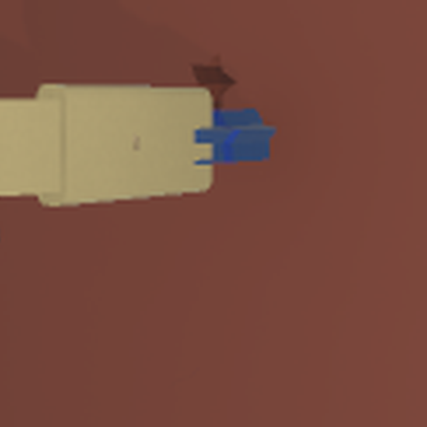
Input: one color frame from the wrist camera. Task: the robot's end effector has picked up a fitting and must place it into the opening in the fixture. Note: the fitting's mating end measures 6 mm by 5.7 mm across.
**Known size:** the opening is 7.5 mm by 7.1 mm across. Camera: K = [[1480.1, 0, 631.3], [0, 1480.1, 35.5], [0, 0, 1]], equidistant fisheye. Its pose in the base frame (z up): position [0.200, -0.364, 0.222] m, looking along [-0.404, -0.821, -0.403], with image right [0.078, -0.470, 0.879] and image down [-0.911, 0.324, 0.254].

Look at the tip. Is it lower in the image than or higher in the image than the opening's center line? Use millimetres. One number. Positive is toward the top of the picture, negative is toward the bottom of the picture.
-6

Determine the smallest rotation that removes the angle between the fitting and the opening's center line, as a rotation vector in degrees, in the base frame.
[-3, 1, 1]

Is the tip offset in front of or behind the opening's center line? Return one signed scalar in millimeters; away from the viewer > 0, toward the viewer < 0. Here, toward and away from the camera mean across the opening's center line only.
-7

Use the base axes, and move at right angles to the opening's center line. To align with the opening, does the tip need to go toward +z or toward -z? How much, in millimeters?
-z, 9 mm

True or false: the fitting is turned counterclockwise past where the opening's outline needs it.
True

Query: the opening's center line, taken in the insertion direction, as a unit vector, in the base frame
[-0.37, -0.93, 0.00]

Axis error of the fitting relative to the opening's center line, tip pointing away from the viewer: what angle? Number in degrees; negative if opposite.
3.7

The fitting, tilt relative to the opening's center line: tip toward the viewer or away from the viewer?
Away

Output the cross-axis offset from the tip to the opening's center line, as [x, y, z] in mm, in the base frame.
[3.6, -1.4, -8.8]

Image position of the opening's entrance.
(211, 83)

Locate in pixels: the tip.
(257, 136)

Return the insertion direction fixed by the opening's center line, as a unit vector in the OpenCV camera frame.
[0.41, 0.04, 0.91]

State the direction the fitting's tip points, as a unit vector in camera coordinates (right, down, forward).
[0.35, 0.03, 0.94]

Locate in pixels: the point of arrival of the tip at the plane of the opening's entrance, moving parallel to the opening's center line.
(260, 136)
